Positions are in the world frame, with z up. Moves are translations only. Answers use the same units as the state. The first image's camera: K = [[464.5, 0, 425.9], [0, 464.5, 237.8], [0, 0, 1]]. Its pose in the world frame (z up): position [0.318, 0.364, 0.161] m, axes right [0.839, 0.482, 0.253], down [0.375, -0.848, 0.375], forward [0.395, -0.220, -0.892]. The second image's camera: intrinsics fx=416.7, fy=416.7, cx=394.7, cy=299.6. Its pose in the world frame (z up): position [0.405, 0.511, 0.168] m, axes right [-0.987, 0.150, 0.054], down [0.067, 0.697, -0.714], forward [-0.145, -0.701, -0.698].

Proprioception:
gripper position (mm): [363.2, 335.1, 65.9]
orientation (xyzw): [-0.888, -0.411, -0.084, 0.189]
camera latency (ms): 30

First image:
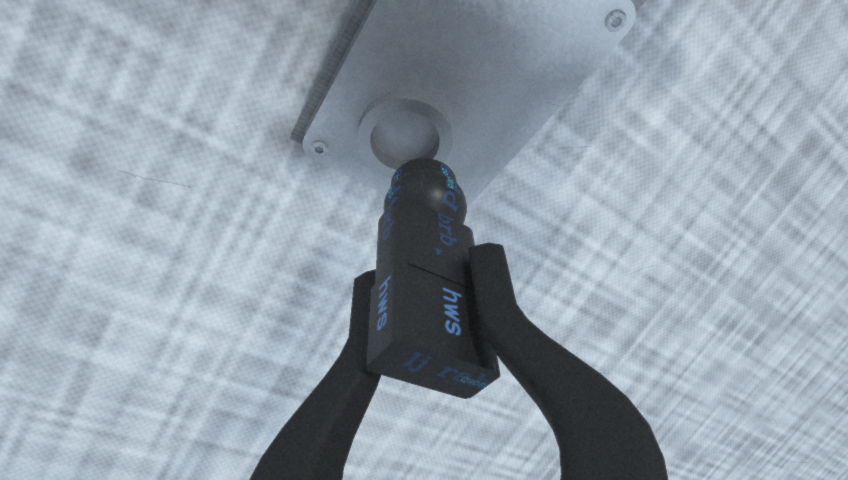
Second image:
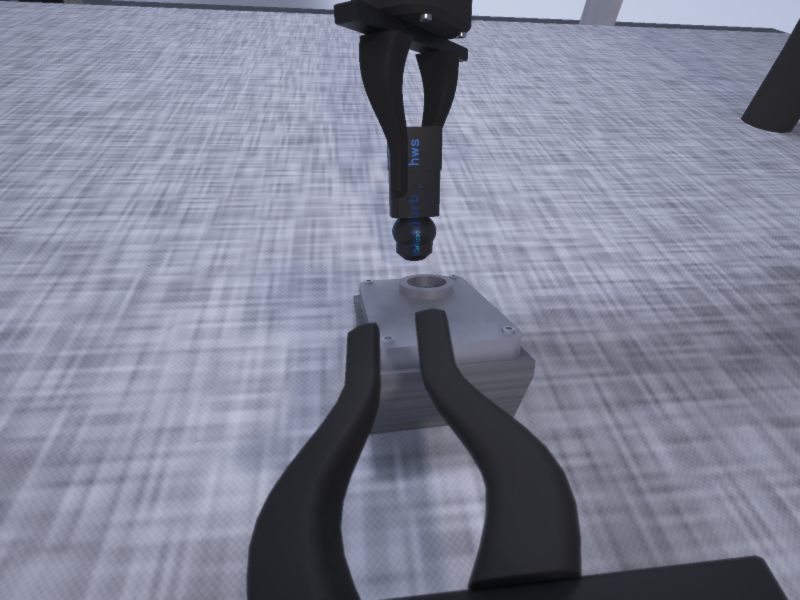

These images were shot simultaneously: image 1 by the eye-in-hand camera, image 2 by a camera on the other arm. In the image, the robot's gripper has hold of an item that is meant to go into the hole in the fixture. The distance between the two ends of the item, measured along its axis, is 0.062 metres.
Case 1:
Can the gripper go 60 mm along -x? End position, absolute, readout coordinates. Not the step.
[303.2, 335.1, 65.9]
